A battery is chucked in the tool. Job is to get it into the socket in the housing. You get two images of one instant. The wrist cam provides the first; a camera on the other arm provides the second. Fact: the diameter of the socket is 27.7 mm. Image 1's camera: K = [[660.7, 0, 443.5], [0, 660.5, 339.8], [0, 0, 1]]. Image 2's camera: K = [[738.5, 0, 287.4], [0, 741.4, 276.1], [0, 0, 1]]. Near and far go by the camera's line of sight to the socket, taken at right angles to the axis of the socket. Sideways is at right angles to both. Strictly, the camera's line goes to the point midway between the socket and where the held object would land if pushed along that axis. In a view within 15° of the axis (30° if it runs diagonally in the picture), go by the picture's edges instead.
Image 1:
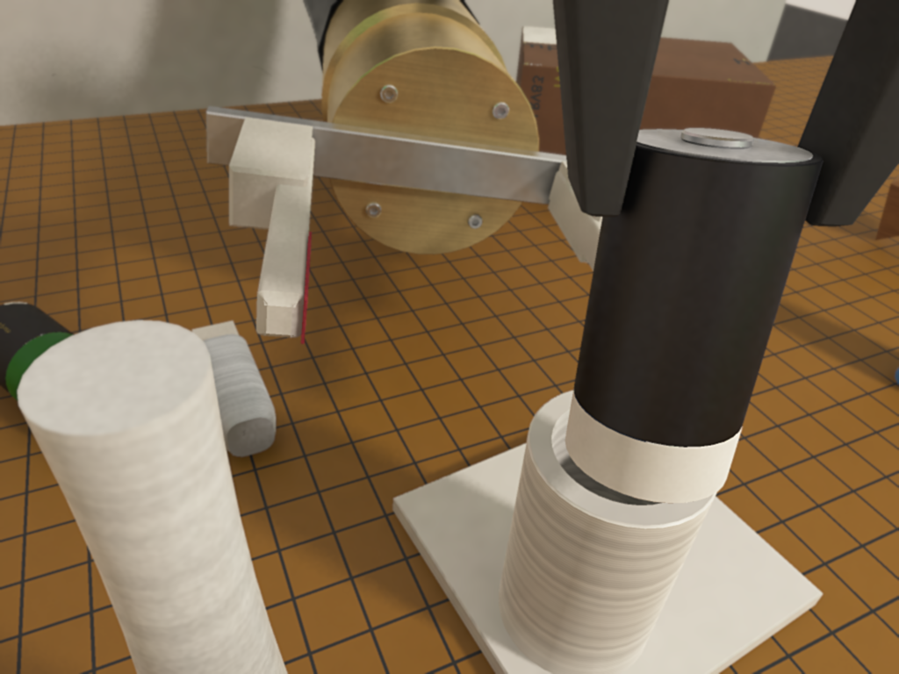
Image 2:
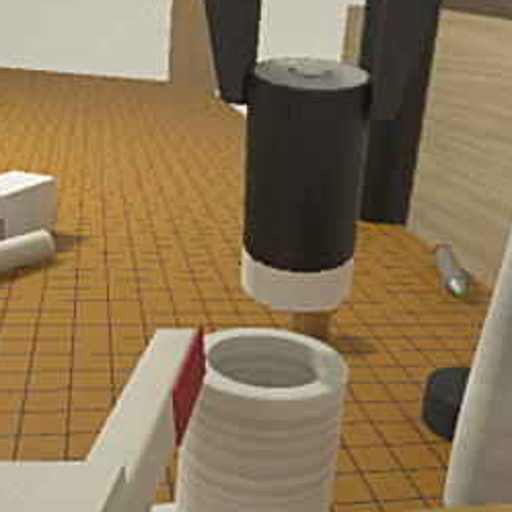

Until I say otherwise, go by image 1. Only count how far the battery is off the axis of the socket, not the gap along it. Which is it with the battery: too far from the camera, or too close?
Too close to the camera, 14.2 mm.

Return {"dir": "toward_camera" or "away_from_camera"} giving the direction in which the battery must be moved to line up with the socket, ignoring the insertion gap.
{"dir": "away_from_camera"}

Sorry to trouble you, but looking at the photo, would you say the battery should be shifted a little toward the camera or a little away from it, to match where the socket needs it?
away

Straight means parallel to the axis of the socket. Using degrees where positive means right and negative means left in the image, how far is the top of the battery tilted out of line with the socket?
-5°

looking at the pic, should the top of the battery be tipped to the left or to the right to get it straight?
right

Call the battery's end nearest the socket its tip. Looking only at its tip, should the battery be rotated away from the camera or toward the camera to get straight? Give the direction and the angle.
Away from the camera, 11°

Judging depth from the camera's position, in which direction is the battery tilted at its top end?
Away from the camera's position

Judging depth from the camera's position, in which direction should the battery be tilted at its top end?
Toward the camera's position

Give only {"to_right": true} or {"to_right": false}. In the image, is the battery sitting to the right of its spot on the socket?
{"to_right": true}

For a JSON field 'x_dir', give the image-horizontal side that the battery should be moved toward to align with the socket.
left

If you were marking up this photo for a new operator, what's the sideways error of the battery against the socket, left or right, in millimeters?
Right, 3.7 mm
